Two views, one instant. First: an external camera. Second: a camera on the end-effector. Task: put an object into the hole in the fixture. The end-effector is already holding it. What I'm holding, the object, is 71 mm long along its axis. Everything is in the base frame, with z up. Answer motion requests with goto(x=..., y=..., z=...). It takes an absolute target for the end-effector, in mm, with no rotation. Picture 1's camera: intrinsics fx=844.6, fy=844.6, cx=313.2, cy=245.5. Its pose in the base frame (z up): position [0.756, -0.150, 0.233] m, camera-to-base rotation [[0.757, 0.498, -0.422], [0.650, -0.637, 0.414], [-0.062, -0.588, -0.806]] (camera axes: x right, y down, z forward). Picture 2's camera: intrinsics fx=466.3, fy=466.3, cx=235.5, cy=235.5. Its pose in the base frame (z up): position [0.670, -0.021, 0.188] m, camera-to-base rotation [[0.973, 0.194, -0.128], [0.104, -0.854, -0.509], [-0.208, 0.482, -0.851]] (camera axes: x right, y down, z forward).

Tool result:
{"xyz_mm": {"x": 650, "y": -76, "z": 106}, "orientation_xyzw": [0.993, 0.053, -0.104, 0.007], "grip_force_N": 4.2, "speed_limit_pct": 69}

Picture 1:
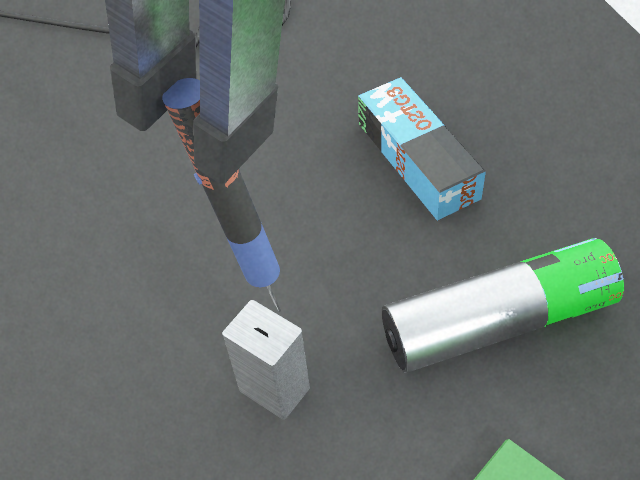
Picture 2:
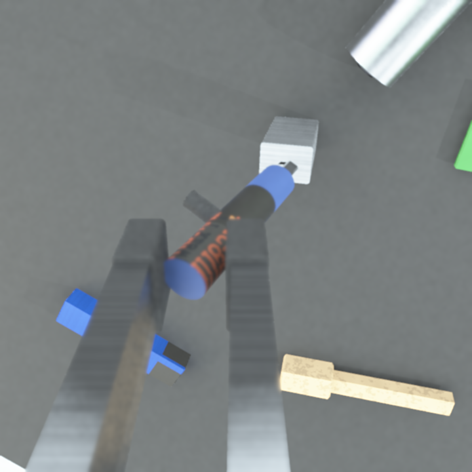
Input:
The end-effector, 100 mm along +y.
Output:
goto(x=650, y=24, z=106)
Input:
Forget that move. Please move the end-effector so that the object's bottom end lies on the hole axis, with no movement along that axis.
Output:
goto(x=647, y=-80, z=106)
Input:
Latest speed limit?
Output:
69%
